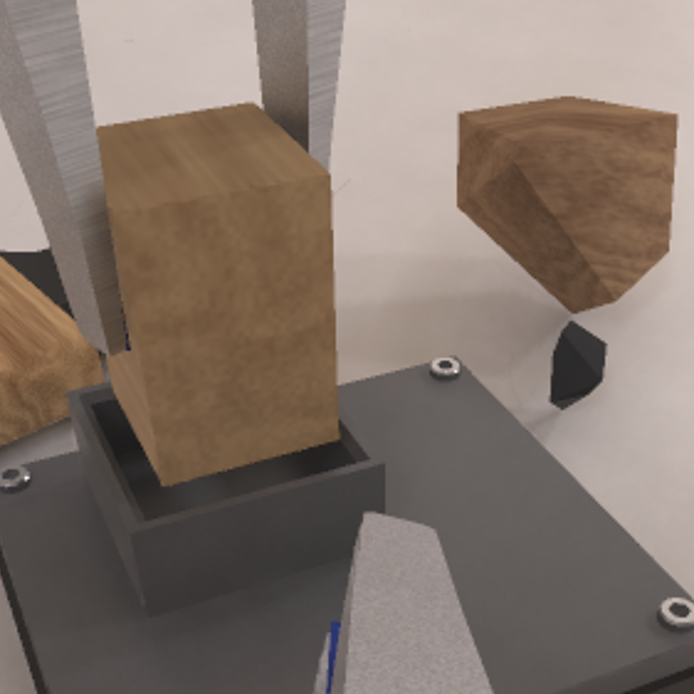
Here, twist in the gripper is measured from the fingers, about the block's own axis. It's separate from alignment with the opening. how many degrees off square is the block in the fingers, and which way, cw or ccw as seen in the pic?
20.6° cw
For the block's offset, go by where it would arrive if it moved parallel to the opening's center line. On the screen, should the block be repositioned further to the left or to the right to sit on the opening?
It should be repositioned further to the left.
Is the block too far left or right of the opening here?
right
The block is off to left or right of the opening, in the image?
Right
